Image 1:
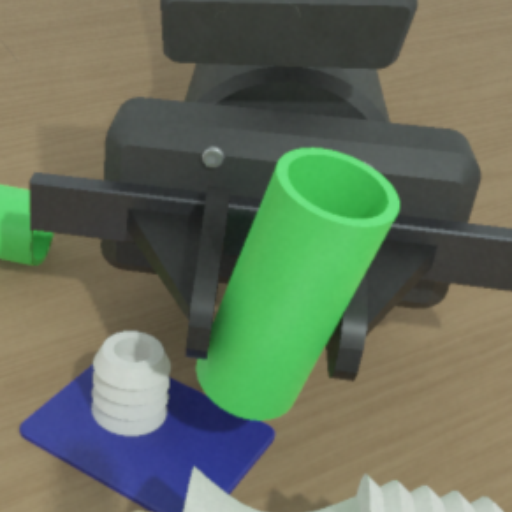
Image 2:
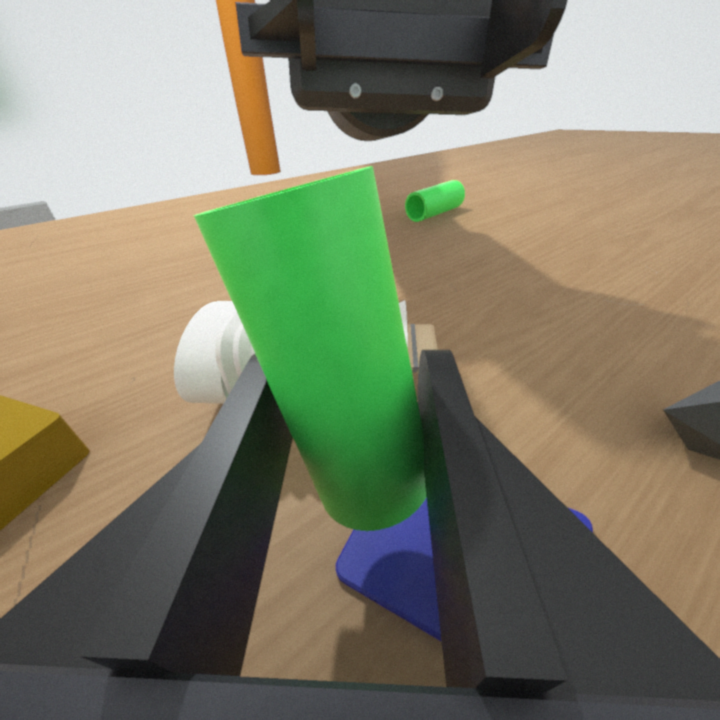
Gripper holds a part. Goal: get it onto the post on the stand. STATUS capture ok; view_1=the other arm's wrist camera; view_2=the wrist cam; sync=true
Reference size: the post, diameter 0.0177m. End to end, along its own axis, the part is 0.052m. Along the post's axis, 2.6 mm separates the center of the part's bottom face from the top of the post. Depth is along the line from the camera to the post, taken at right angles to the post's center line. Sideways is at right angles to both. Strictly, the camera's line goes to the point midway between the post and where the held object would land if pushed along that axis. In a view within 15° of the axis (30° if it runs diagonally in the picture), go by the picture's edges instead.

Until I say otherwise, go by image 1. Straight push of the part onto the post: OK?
Not yet. Tilt the part's rear end 11 degrees to the left and 8 degrees away from the viewer, pivoting on its bottom. Shift the part 25.1 mm to the left and 8.6 mm away from the viewer. Then push it straight on.
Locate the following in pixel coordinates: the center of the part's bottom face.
[245, 379]
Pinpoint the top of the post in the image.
[133, 349]
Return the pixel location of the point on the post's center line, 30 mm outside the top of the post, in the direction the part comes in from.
[140, 235]
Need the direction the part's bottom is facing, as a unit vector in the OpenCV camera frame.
[-0.19, 0.73, 0.66]
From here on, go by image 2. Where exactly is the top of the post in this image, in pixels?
[518, 527]
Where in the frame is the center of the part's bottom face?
[374, 479]
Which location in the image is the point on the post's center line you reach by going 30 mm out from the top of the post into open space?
[574, 408]
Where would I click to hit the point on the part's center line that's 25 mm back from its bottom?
[342, 373]
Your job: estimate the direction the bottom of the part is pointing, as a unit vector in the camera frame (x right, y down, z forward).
[0.23, 0.84, 0.48]
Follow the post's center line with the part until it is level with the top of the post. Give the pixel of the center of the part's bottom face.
[375, 486]
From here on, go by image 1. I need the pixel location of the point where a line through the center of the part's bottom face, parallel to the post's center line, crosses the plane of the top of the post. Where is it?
[244, 388]
